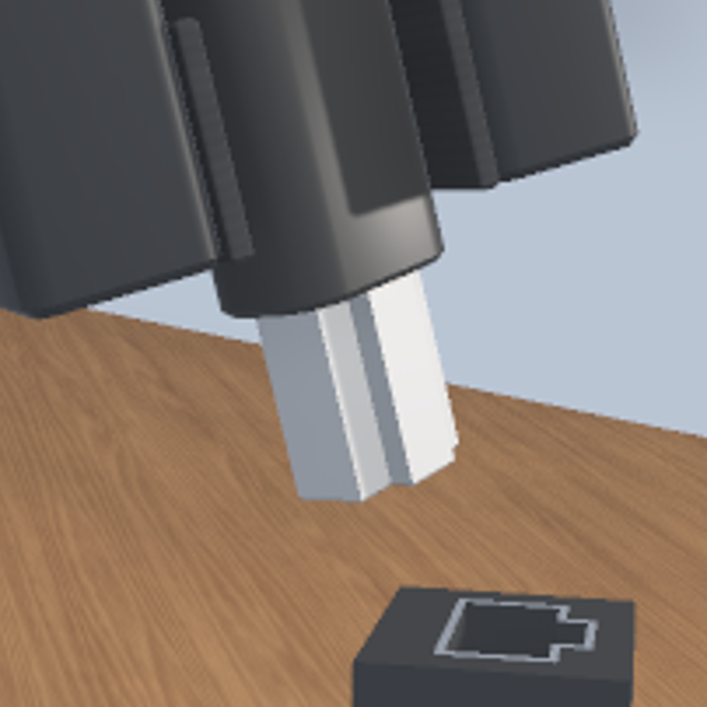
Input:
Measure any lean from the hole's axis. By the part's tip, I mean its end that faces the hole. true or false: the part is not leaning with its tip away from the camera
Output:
false
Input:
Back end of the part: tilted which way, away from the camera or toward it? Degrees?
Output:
Toward the camera, 6°
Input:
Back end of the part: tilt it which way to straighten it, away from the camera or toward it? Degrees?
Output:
Away from the camera, 6°
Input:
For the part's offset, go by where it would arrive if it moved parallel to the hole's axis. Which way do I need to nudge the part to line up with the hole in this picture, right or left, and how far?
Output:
Right, 9 mm
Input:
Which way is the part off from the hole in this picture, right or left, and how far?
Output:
Left, 9 mm
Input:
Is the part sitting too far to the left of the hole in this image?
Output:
Yes
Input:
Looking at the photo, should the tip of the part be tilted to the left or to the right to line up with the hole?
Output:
To the left.
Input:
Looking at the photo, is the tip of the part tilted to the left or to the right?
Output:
To the right.
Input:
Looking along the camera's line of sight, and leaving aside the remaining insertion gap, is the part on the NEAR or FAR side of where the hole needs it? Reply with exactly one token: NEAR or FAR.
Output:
FAR
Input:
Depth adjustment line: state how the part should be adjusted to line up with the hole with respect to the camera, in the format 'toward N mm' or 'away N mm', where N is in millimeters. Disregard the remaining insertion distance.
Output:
toward 12 mm
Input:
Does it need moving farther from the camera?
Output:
No.
